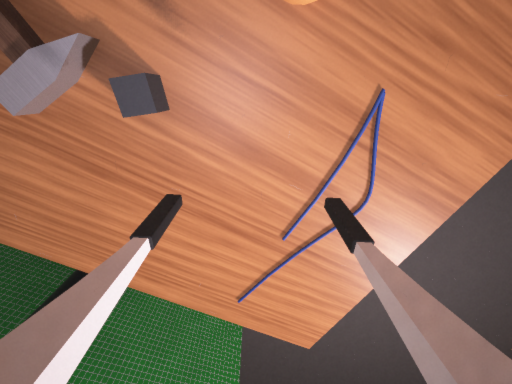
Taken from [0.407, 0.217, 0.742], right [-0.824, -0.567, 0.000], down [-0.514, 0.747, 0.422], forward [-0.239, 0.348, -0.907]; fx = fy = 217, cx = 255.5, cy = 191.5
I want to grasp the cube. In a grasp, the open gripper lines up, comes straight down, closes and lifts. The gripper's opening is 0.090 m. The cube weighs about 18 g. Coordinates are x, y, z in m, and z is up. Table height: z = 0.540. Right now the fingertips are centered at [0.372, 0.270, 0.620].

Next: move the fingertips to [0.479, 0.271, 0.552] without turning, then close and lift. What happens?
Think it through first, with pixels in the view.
Open fingertips: [87, 93] and [199, 96]
Their height above the table: 0.012 m
Way in: clear.
The fingers overlap it by 0.016 m from their tips.
Width at the pads: 0.027 m
Once gripped, the pads press on it about 10° from head-on.
Weight: about 18 g
Center of mass: [142, 95], 0.000 m horizontally from the middle of where it's gripped
The pads can hold that.
Answer: It's held firmly, and lifts cleanly.

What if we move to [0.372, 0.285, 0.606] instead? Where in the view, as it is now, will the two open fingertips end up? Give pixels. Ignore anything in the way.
[178, 206] and [304, 208]

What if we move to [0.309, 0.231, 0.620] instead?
[298, 204] and [438, 207]

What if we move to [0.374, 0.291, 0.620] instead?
[165, 221] and [301, 223]

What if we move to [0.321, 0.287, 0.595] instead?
[239, 232] and [348, 234]
